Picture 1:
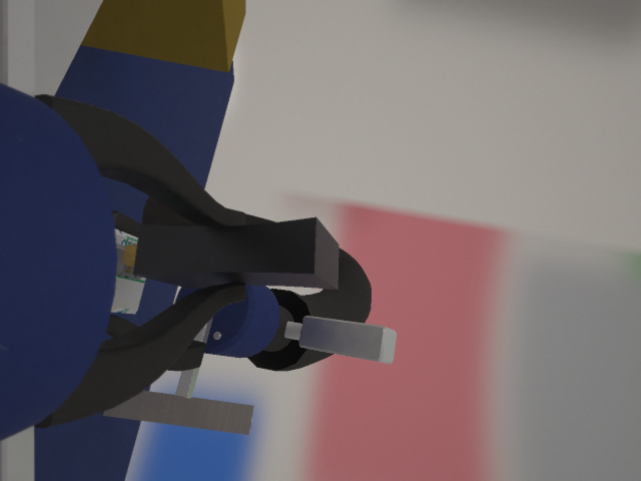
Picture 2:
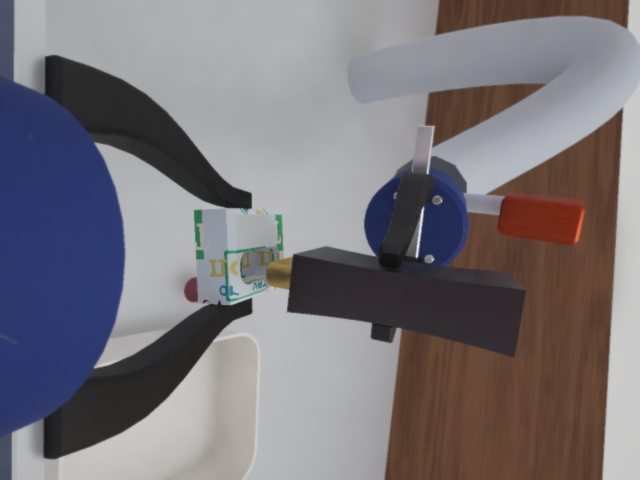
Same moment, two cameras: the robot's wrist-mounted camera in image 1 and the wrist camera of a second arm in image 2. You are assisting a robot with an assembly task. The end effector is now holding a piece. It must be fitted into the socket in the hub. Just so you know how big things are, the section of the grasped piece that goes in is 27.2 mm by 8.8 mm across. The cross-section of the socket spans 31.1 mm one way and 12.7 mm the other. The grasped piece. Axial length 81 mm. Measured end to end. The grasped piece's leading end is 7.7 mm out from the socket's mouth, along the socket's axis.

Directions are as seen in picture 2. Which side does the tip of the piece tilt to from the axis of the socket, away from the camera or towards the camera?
Towards
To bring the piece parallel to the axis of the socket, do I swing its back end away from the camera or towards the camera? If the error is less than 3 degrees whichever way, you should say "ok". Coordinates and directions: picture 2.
Towards
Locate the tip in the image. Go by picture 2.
[279, 270]
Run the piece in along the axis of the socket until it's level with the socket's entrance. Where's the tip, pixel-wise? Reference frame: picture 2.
[262, 269]
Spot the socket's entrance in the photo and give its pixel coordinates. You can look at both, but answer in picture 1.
[126, 262]
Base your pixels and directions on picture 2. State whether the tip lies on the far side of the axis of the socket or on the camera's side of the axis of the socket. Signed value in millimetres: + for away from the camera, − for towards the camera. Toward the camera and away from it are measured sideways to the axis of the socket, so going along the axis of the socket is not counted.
0.3
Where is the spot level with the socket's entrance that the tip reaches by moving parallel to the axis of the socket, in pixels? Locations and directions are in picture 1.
[127, 257]
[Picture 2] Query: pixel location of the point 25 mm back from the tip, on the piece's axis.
[343, 280]
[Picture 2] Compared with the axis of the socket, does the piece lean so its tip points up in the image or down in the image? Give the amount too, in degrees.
8 degrees up
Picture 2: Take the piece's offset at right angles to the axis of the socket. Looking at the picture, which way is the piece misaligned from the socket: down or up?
Down
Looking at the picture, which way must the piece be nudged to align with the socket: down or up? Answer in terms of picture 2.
Up
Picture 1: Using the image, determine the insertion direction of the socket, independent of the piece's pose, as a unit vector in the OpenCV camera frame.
[-0.97, -0.14, 0.20]
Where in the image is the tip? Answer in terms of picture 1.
[143, 260]
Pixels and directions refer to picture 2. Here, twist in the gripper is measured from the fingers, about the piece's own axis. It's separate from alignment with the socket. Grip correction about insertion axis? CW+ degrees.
-12°
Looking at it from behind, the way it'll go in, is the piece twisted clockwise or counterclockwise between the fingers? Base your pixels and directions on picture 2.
clockwise
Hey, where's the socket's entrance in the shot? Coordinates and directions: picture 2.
[262, 264]
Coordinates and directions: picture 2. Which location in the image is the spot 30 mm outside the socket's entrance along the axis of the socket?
[334, 265]
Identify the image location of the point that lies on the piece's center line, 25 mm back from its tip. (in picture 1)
[196, 259]
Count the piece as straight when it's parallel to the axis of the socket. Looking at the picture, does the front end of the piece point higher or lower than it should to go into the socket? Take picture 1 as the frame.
lower
